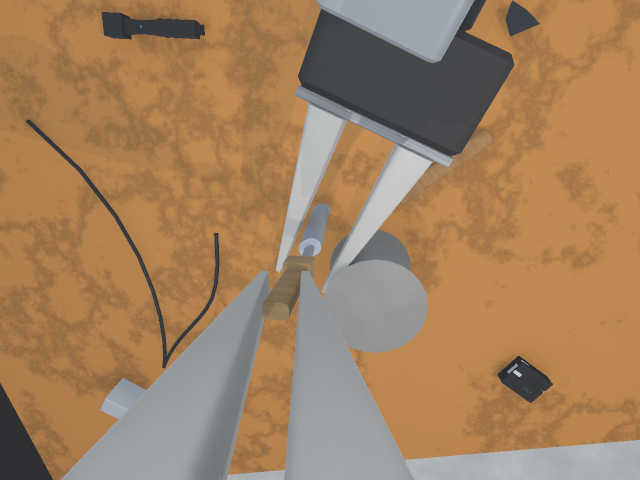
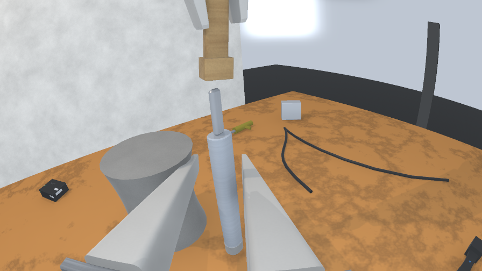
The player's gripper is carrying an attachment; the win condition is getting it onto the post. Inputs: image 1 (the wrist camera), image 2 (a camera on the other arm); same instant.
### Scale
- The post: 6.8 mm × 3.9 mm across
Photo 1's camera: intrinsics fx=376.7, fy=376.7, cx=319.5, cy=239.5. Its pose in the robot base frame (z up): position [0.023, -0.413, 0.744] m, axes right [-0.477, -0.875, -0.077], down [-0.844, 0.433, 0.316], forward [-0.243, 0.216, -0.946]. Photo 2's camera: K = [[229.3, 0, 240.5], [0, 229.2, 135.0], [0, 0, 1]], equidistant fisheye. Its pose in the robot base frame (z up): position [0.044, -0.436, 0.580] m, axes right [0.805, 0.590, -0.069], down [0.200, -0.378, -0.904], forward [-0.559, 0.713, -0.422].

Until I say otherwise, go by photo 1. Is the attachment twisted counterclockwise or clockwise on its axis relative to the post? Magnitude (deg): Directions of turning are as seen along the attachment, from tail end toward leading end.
29 degrees clockwise
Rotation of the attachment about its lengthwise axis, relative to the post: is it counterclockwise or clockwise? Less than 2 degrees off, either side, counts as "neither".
clockwise
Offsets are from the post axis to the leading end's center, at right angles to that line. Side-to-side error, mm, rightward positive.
-1 mm
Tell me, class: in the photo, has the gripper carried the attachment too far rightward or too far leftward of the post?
It has carried it too far leftward.
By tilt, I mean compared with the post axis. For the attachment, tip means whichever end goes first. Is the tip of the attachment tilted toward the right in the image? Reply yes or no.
yes
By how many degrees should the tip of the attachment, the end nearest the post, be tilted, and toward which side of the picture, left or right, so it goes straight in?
5° to the left
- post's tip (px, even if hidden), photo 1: (304, 263)
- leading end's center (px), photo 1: (301, 265)
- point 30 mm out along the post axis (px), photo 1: (297, 287)
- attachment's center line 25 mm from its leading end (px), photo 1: (290, 284)
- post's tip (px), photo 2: (214, 89)
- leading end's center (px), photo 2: (215, 78)
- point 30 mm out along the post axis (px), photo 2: (208, 28)
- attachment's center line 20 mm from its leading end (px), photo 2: (215, 37)
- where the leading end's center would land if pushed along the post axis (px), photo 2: (217, 89)
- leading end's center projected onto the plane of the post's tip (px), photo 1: (302, 262)
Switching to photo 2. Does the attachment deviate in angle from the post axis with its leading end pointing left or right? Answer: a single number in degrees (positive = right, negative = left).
-5
